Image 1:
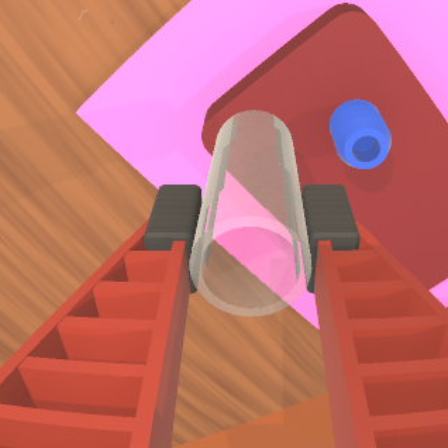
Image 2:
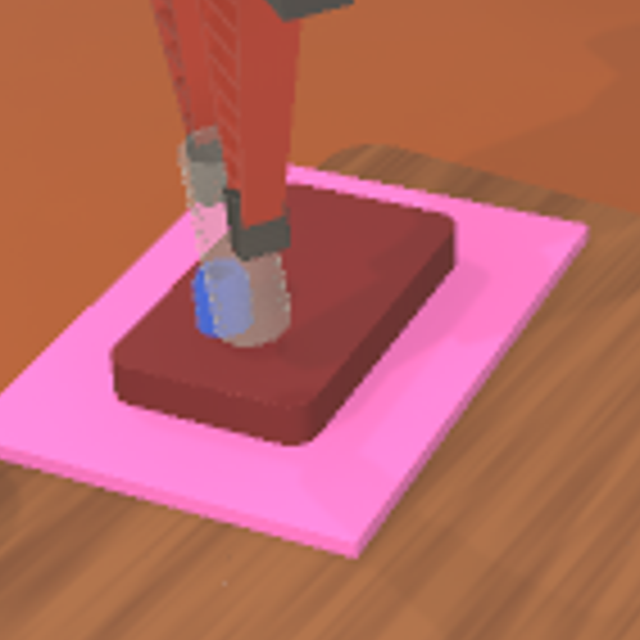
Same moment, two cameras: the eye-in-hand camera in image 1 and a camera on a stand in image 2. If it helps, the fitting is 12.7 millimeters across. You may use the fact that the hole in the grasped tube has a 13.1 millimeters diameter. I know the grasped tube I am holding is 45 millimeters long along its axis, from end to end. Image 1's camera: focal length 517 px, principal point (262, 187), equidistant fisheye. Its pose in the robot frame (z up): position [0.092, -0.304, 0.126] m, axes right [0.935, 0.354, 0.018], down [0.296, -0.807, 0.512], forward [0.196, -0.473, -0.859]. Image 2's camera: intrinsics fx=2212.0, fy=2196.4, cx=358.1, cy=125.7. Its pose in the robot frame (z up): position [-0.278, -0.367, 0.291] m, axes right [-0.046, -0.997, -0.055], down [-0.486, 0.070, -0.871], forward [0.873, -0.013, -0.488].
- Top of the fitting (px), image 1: (366, 149)
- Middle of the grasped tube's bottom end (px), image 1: (254, 146)
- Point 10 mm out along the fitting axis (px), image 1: (376, 171)
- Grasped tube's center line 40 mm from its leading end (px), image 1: (251, 248)
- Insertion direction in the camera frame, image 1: [-0.02, -0.51, 0.86]
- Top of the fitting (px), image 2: (220, 270)
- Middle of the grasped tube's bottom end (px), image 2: (253, 323)
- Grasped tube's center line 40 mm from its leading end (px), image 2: (222, 167)
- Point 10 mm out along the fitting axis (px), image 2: (216, 232)
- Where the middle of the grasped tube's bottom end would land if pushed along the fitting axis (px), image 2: (254, 327)
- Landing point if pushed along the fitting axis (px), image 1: (254, 144)
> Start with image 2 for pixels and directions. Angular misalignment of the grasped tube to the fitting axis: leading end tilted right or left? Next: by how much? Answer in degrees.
Right, 5 deg
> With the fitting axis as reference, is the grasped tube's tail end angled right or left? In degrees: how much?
Left, 5 deg
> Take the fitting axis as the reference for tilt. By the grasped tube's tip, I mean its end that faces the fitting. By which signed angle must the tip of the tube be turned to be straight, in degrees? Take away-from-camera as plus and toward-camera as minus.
-2°
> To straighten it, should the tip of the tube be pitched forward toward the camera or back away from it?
The tip should be pitched forward toward the camera.
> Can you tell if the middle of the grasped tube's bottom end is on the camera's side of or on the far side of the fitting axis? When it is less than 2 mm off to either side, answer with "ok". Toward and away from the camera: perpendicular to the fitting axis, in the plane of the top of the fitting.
Camera's side
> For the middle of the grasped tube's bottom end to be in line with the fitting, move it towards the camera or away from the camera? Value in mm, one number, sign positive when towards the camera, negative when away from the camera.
-24
